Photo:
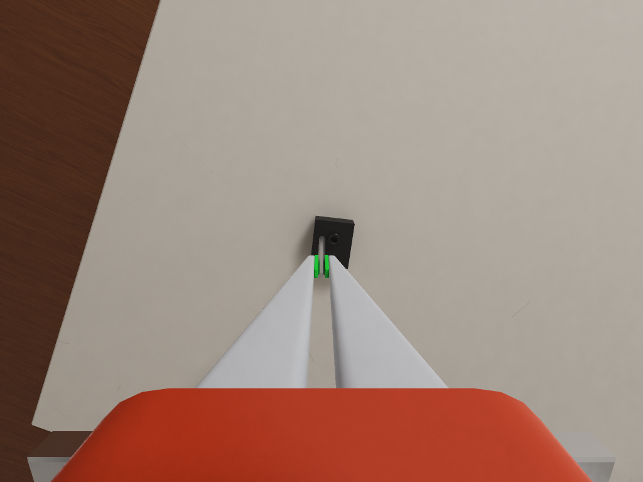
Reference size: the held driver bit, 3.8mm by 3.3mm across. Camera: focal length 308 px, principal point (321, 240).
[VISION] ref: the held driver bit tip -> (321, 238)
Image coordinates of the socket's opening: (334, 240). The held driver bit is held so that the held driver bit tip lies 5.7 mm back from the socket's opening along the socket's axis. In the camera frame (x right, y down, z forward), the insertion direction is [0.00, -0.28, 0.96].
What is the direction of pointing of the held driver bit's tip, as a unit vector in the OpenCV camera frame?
[0.01, -0.38, 0.93]

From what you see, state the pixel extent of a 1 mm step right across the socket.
1.4

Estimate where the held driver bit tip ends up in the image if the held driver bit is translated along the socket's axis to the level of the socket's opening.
(321, 236)

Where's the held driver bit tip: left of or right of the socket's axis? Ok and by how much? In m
0.0081 m left

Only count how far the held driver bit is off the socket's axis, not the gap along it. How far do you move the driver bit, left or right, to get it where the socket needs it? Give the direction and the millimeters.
8.1 mm right

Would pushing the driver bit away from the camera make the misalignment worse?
No

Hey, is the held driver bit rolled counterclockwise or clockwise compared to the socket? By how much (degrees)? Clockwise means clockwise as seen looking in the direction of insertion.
Unclear from this view: somewhere between 25° clockwise and 19° counterclockwise. A closer look or another angle would help.

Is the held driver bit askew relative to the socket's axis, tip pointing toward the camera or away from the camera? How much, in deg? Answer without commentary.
6° toward

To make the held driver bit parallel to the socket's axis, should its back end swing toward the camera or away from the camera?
toward
